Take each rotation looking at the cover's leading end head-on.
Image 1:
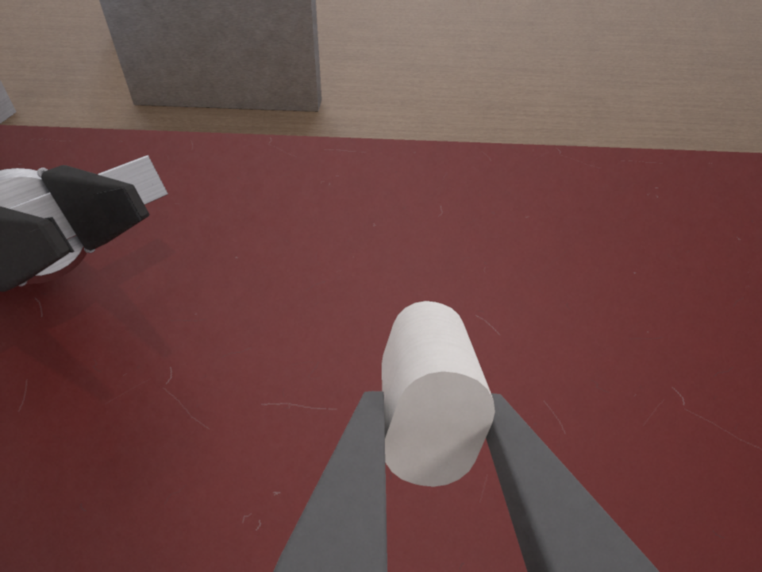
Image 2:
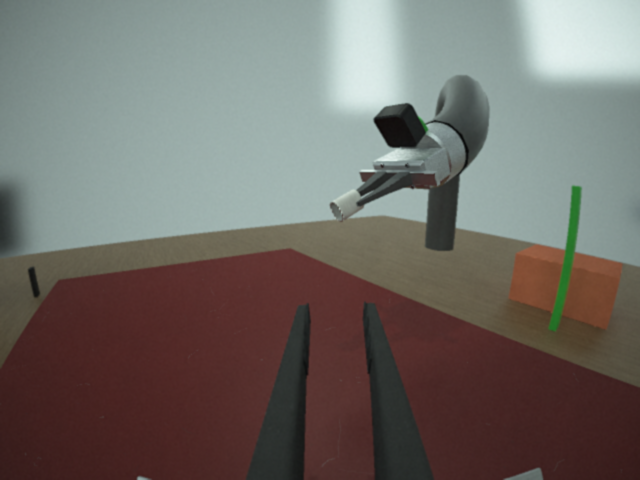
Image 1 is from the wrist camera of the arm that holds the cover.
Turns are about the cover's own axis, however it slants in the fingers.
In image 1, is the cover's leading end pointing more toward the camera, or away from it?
Away
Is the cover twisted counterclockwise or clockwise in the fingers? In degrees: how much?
15° counterclockwise
